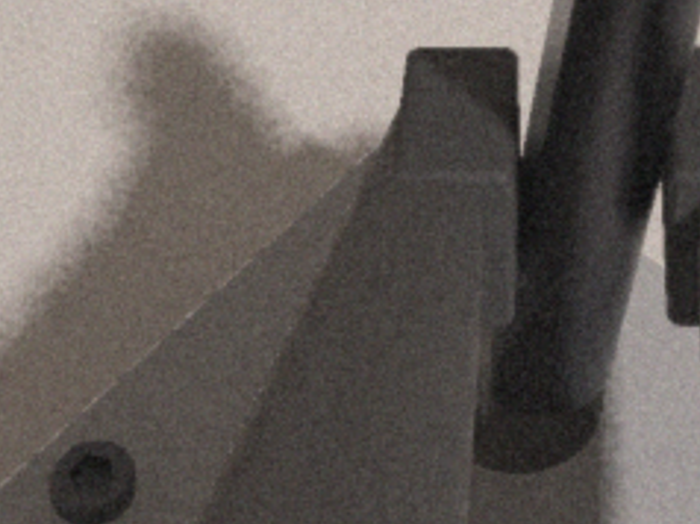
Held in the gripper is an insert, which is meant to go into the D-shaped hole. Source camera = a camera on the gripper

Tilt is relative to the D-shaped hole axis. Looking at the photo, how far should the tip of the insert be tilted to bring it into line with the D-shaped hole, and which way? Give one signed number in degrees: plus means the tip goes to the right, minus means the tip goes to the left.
5.4°
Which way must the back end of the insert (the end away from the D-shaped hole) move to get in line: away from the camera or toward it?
Toward it
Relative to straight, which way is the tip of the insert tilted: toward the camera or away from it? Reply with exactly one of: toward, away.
toward
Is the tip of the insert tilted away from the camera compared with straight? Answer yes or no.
no
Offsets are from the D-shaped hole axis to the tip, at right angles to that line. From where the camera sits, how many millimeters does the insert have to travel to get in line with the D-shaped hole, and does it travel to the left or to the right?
1.0 mm, to the left
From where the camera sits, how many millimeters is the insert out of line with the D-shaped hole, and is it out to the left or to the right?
1.0 mm, to the right
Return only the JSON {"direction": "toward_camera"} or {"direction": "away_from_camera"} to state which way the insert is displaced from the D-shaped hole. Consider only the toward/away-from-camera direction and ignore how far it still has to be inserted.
{"direction": "away_from_camera"}
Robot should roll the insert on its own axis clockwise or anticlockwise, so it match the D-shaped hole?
clockwise
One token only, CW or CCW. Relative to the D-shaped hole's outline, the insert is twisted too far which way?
CCW
